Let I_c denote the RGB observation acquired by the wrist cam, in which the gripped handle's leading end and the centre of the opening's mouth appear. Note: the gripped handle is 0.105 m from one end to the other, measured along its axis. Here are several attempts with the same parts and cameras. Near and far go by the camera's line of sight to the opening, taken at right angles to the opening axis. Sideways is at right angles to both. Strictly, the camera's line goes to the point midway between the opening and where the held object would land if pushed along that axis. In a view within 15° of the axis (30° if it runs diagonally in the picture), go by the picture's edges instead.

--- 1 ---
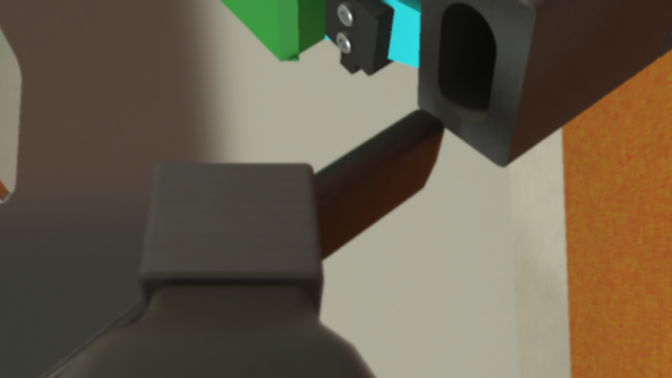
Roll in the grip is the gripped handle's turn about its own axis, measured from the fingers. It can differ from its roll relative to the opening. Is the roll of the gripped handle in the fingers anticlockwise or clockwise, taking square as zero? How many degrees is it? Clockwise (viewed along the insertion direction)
0 deg

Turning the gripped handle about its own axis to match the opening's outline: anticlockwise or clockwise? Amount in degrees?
0 deg

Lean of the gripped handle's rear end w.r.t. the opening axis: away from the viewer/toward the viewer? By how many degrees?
Toward, 16 deg

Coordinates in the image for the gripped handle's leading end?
(432, 142)

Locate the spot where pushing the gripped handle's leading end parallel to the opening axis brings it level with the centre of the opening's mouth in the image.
(457, 125)

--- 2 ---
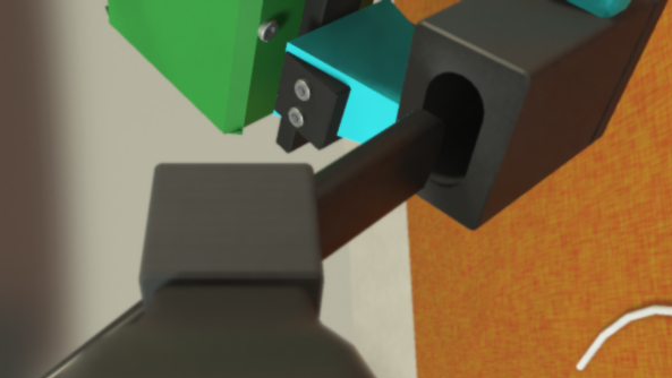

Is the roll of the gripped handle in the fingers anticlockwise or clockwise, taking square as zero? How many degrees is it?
0 deg

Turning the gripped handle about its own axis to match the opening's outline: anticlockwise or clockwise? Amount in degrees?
0 deg

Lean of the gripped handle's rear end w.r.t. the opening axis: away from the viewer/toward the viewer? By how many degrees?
Toward, 1 deg

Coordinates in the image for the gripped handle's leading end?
(432, 142)

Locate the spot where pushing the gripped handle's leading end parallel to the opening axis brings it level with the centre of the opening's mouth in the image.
(435, 140)

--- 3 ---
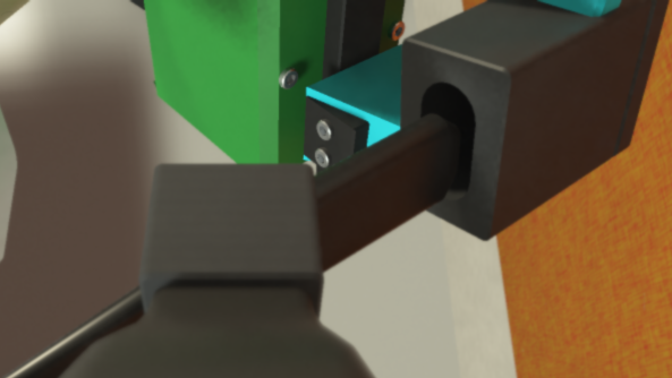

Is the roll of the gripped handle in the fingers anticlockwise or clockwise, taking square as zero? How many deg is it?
Anticlockwise, 10 deg

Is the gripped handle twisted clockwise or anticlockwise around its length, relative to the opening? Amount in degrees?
0 deg

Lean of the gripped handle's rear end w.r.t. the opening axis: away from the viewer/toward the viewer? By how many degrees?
0 deg

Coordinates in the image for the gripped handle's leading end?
(450, 149)

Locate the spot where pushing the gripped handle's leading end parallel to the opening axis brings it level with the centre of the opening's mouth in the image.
(453, 148)

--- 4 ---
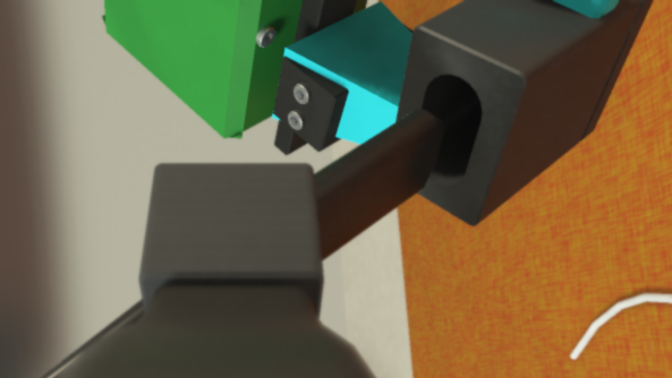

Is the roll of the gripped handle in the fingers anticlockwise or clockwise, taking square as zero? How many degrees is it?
0 deg

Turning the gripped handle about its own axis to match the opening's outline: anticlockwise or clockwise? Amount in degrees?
0 deg

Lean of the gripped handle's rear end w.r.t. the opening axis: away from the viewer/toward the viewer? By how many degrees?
0 deg

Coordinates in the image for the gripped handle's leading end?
(432, 142)

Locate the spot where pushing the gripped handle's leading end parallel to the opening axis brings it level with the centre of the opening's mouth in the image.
(445, 132)

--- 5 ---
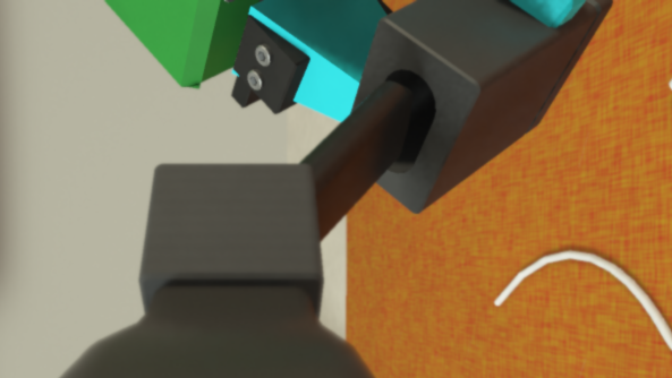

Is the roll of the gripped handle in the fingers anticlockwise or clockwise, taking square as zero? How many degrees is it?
0 deg

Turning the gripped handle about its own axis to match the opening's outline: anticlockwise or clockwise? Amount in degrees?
Clockwise, 10 deg

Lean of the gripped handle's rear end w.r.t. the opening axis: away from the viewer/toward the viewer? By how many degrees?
Toward, 3 deg

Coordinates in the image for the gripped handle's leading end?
(401, 110)

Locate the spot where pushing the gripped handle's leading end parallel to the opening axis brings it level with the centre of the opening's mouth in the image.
(406, 107)

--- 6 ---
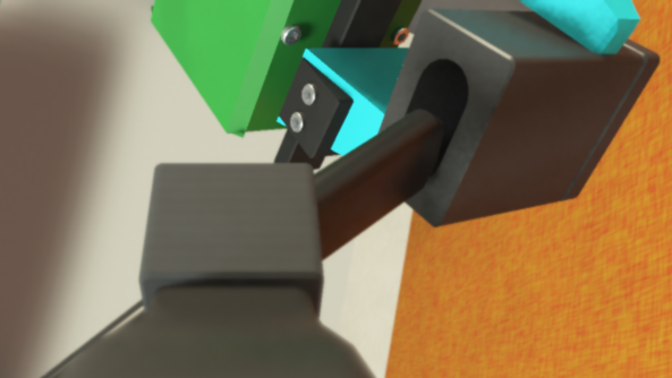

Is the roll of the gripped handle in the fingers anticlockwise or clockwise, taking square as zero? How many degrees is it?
0 deg

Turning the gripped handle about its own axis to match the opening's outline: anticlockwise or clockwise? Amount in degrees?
0 deg

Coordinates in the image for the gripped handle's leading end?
(432, 142)

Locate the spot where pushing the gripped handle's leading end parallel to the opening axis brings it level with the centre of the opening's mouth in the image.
(438, 141)

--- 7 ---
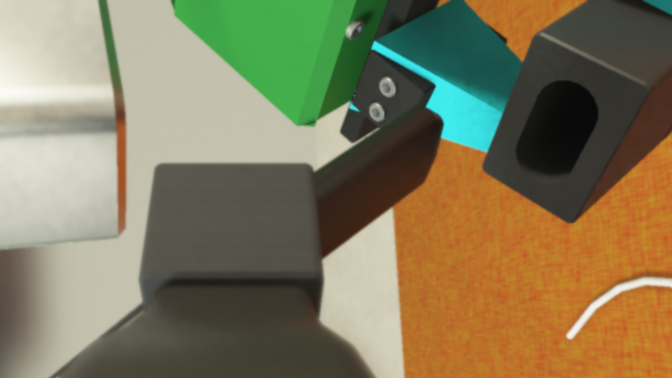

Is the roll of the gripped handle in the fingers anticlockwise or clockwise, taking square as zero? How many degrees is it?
0 deg

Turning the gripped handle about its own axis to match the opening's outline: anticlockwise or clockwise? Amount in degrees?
Clockwise, 3 deg

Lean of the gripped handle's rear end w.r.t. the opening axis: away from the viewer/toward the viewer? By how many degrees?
Away, 1 deg

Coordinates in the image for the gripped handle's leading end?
(431, 136)

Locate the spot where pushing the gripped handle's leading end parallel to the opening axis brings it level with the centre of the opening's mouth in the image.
(505, 86)

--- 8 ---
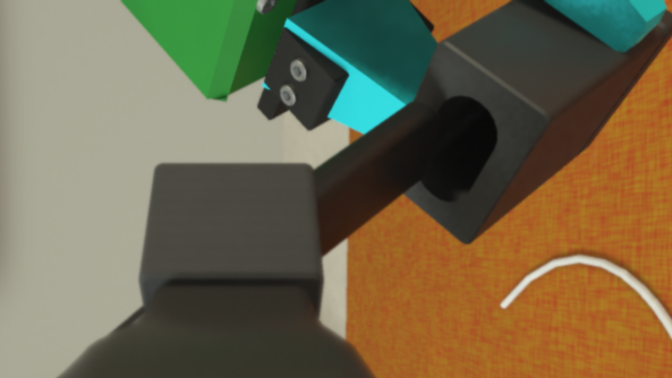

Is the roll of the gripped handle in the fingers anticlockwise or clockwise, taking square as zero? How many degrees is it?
0 deg

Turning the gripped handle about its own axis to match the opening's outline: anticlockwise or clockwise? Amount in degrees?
Clockwise, 11 deg

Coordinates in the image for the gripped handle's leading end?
(428, 133)

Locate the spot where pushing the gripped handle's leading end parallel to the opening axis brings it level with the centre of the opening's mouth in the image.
(429, 132)
